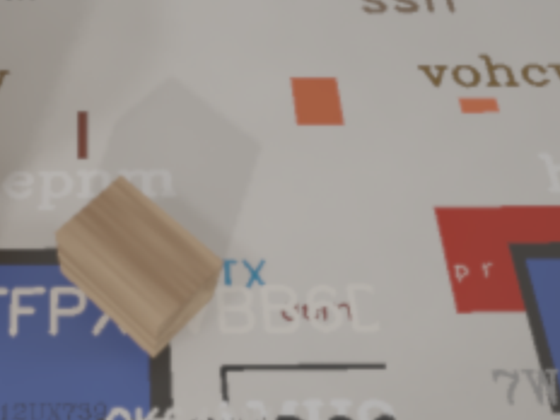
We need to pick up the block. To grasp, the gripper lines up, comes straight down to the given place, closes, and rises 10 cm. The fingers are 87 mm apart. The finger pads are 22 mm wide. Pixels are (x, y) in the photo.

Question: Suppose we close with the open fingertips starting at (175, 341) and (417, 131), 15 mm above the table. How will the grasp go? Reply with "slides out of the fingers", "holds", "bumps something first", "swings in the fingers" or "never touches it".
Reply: bumps something first
